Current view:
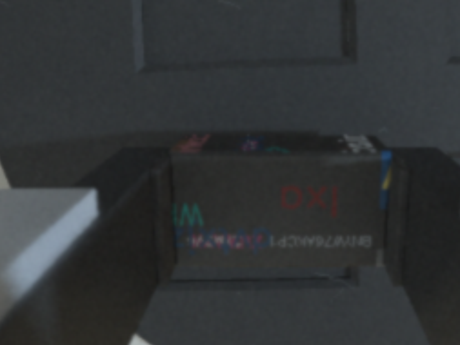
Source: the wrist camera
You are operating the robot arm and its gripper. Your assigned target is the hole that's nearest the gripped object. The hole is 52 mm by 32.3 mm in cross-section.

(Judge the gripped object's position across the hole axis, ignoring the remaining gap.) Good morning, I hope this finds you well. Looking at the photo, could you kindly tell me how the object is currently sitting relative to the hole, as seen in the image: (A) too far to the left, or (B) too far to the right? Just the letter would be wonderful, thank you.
B
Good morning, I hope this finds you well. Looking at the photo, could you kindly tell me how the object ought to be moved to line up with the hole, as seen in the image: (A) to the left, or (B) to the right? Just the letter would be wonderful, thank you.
A
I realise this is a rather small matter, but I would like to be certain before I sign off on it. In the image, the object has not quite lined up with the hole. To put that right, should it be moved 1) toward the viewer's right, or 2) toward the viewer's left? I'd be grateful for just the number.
2
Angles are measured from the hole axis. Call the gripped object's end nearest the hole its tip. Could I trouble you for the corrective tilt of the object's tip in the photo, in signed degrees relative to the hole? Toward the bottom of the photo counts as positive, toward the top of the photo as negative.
+2°
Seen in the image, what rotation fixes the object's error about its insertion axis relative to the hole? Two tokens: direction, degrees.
anticlockwise 2
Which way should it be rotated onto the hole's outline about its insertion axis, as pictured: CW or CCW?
CCW
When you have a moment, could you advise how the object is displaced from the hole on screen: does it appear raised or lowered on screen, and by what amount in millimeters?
Raised, 13 mm
